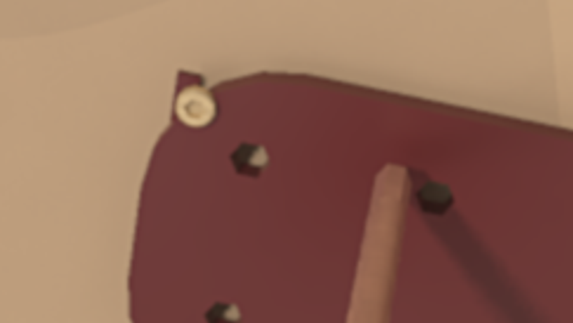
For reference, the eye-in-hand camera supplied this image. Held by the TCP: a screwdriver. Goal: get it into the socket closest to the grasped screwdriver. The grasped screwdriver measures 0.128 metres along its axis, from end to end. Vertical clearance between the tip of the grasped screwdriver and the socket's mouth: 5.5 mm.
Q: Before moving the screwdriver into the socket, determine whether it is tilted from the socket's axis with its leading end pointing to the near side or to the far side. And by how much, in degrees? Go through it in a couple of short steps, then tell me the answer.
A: Leading end at [394, 178]
30 mm back along its center line: [373, 290]
If it were straight, that would be at [373, 290]
The difference has a component of 0.0 px to the far side
At about 8.15 px/mm, that's 0.0 / 8.15 = 0.0 mm
Its tail end leans asin(0.0 / 30) = 0° that way
=> 0°
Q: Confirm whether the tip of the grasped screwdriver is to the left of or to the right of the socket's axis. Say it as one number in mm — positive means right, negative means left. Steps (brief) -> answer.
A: Leading end at [394, 178], socket at [435, 198]
Gap along the axis ≈ 5.5 mm
Pushed straight in, it lands at [397, 161]
Its miss has a component of 43.3 px left
Scale that way ≈ 7.93 px/mm
Offset = 43.3 / 7.93 = 5.5 mm
=> -5.5
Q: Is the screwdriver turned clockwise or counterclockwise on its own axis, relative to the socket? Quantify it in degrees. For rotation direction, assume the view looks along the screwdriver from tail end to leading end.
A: 1° clockwise
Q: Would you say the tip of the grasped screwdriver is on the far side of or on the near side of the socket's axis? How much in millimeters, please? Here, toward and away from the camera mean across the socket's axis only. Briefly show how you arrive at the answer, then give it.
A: Leading end at [394, 178], socket at [435, 198]
Gap along the axis ≈ 5.5 mm
Pushed straight in, it lands at [397, 161]
Its miss has a component of 30.6 px to the near side
Scale that way ≈ 7.24 px/mm
Offset = 30.6 / 7.24 = 4.2 mm
=> 4.2 mm to the near side
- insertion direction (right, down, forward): [0.02, -0.46, 0.89]
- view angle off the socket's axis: 25°
